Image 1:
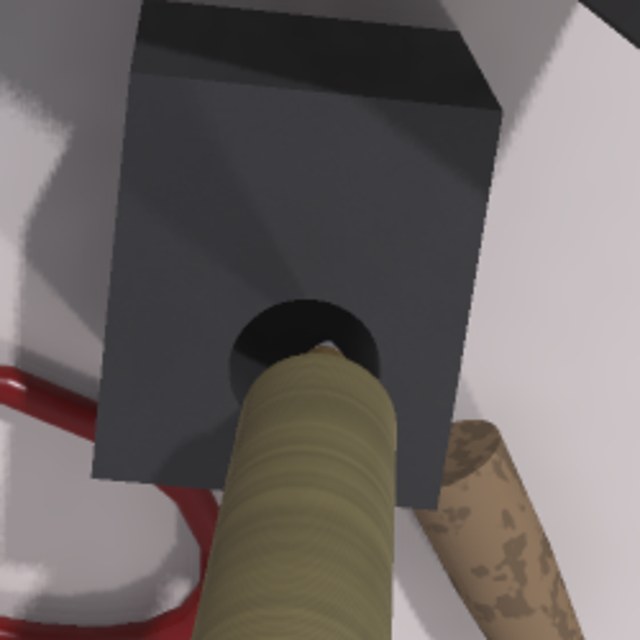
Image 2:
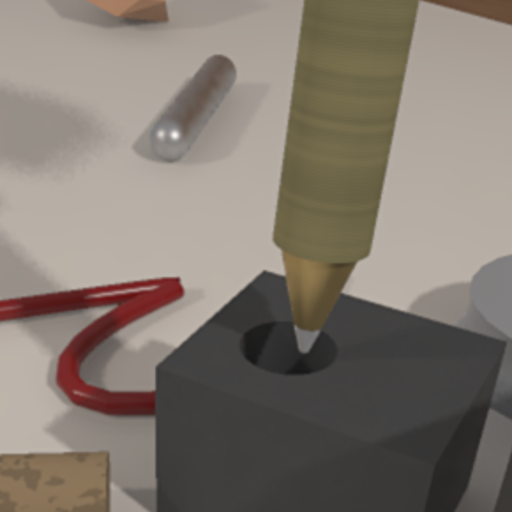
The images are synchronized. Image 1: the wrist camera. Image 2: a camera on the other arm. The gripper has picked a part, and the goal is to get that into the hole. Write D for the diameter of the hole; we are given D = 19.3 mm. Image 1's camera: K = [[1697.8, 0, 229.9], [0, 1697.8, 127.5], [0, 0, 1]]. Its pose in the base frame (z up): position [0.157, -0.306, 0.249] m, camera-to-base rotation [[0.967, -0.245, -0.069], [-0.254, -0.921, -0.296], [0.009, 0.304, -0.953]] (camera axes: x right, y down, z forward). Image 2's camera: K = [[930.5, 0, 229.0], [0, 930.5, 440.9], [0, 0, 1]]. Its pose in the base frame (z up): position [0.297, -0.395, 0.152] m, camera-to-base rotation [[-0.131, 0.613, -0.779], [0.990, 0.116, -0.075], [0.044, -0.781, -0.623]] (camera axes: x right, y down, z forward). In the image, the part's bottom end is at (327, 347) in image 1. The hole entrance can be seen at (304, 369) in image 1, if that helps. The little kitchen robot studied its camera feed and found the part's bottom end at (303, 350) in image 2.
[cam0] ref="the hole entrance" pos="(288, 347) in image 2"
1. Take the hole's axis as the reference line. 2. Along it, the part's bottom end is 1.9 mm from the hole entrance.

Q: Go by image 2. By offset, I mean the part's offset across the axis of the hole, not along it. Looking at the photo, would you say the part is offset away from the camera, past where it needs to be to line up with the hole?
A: No

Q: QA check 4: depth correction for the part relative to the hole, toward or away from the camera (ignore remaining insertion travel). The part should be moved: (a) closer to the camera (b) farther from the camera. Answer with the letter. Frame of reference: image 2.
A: b

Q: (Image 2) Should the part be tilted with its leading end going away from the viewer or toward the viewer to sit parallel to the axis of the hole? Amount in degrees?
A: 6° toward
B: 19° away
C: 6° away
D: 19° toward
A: C

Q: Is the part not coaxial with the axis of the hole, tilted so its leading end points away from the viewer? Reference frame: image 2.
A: no

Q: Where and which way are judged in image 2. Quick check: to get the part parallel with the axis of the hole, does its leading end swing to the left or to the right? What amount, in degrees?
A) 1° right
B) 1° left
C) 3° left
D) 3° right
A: D

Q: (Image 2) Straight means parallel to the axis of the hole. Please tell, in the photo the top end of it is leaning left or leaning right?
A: right

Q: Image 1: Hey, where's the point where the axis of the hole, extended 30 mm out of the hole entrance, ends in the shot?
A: (318, 489)

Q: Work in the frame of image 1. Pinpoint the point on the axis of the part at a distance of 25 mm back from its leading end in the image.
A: (316, 440)

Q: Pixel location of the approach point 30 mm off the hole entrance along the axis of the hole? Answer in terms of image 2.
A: (302, 202)

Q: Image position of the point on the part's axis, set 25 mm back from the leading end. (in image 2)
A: (324, 223)

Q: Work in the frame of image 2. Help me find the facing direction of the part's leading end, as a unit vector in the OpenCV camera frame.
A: [-0.10, 0.83, 0.54]

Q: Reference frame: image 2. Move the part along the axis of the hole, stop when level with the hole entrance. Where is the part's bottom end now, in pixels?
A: (302, 359)

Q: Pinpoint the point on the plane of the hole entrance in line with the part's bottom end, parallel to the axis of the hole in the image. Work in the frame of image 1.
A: (326, 341)

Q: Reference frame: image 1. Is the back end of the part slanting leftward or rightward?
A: It slants leftward.

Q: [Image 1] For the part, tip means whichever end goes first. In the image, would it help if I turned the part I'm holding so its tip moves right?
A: No
